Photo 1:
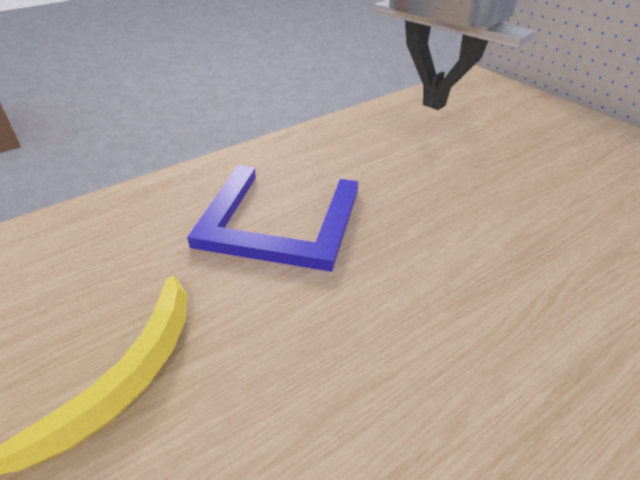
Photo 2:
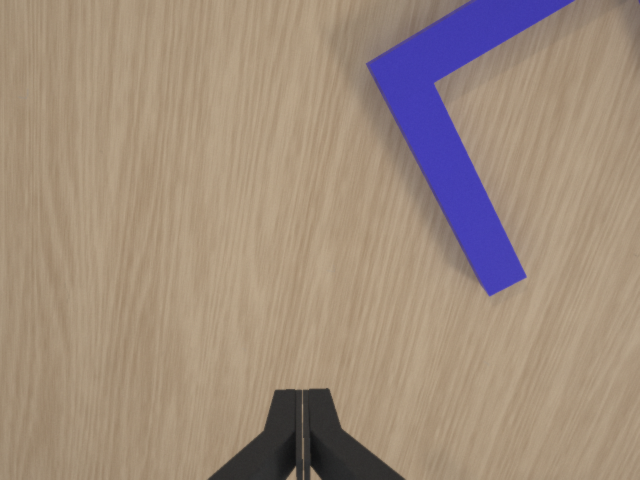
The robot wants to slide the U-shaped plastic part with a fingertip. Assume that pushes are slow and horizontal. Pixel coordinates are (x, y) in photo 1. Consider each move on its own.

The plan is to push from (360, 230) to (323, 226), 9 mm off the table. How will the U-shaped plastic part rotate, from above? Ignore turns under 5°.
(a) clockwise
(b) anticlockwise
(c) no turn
c

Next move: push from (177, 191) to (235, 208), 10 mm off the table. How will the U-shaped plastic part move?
It slides along with almost no turn.

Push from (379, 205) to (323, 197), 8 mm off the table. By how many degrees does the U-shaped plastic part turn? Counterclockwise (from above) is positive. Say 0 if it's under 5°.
14

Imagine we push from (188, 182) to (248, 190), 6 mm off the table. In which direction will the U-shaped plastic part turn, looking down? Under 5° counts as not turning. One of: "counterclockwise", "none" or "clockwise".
clockwise

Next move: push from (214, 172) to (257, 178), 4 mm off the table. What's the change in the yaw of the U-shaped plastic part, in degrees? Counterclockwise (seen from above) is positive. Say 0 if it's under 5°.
-14

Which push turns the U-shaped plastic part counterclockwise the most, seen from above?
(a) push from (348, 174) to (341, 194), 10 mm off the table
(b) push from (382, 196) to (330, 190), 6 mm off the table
(b)
